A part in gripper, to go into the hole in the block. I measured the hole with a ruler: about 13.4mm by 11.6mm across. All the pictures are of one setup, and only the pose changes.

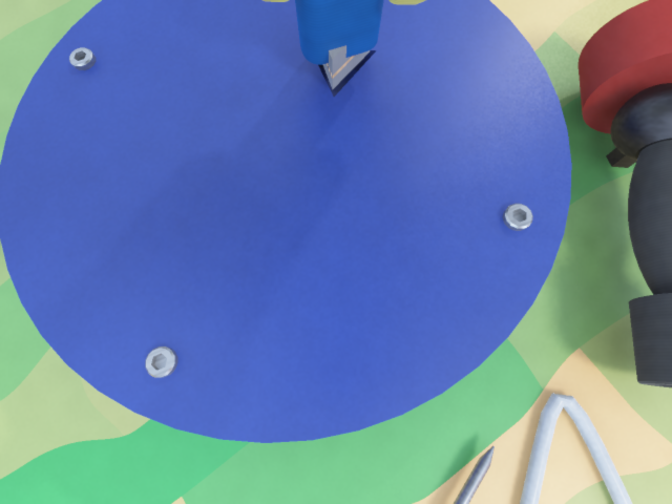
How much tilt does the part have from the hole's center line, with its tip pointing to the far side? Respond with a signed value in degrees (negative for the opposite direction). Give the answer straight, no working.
6.0
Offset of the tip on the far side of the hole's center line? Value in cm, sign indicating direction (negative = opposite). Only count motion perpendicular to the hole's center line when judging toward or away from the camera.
-0.02
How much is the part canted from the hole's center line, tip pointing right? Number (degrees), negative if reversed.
-1.6

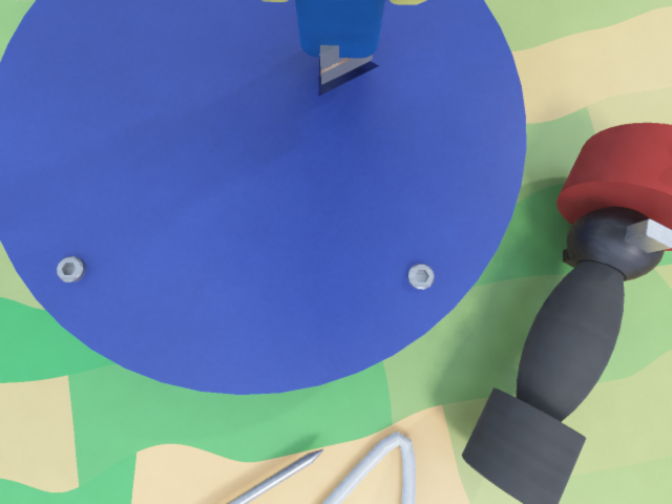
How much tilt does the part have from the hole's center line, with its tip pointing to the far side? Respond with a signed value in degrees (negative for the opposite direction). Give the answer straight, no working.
0.0
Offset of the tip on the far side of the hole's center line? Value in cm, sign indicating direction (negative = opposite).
0.01
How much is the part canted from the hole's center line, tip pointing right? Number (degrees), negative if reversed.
0.0
